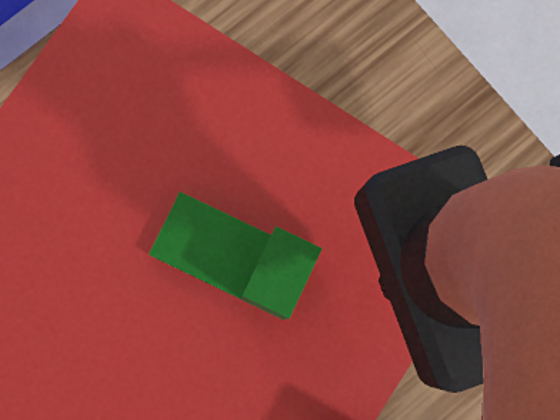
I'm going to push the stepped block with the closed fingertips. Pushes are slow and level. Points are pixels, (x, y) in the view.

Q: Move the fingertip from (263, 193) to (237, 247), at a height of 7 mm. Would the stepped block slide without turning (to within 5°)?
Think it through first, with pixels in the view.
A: In the view, it goes mostly down.
The center of mass is at (257, 265).
The push's line passes left of the center of mass.
Pushing down, left of the center of mass, turns it counterclockwise.
Answer: No
